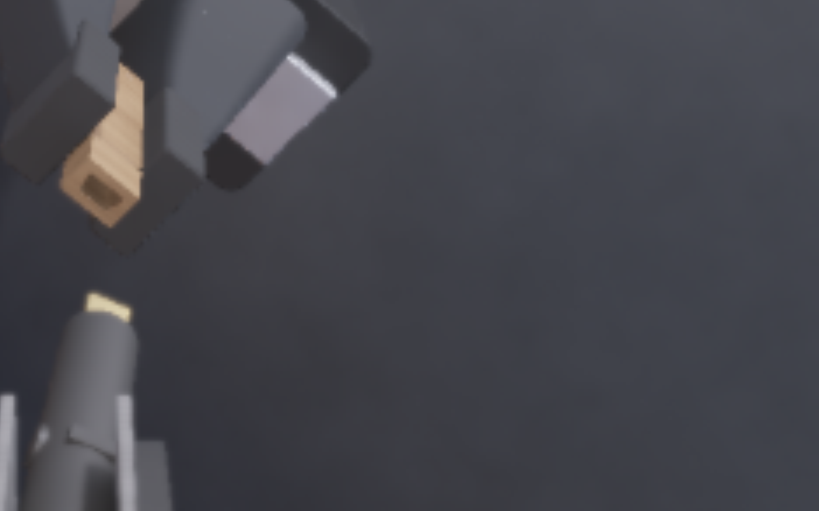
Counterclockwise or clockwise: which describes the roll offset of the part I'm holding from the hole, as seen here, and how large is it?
Counterclockwise, 17°.
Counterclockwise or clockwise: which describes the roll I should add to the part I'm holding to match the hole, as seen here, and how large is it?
Clockwise, 17°.
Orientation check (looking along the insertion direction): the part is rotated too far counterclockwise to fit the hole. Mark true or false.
True
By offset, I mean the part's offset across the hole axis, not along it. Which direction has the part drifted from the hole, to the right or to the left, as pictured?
It has drifted to the right.
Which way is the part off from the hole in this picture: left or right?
right
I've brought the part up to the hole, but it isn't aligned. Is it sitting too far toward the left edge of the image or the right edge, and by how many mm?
The right edge, 2.1 mm
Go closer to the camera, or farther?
Closer.
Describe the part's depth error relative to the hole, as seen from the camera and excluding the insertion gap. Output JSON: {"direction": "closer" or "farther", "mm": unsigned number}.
{"direction": "farther", "mm": 3.8}
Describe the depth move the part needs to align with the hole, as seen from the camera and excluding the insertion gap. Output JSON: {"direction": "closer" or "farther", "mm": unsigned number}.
{"direction": "closer", "mm": 3.8}
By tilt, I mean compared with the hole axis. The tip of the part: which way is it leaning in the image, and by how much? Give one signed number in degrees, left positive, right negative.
-3°
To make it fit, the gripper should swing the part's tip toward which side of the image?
Left
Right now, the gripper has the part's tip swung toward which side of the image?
Right
